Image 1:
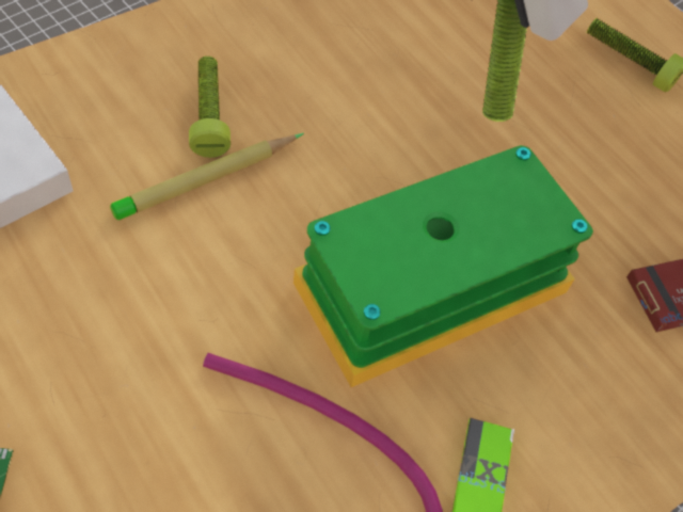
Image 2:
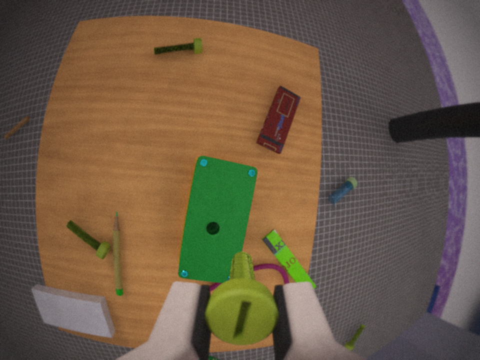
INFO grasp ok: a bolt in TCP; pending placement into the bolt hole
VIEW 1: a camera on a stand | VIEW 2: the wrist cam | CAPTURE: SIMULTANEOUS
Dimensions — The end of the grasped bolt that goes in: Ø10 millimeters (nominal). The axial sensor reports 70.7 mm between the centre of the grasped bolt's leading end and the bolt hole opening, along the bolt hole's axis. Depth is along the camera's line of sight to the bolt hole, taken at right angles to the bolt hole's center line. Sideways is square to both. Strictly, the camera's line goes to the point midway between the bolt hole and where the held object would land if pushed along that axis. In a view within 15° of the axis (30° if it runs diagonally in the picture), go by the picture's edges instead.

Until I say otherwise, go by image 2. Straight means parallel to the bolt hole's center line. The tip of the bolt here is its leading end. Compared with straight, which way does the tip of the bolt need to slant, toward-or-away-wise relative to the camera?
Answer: Toward the camera
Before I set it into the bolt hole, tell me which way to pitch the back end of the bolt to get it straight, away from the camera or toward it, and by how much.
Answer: Away from the camera by 10.4°
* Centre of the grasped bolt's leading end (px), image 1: (497, 113)
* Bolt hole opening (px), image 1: (441, 226)
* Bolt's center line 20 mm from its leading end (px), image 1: (505, 57)
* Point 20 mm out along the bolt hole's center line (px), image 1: (451, 196)
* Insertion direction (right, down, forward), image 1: [-0.09, 0.55, 0.83]
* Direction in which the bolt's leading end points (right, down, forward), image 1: [0.01, 0.73, 0.68]
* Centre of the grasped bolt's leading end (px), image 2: (242, 260)
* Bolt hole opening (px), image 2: (213, 228)
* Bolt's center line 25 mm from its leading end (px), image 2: (242, 280)
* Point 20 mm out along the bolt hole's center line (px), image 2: (216, 235)
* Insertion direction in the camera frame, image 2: [-0.23, 0.00, 0.97]
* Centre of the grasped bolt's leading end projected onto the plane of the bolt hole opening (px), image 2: (221, 228)
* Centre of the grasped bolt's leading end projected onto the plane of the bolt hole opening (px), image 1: (452, 238)
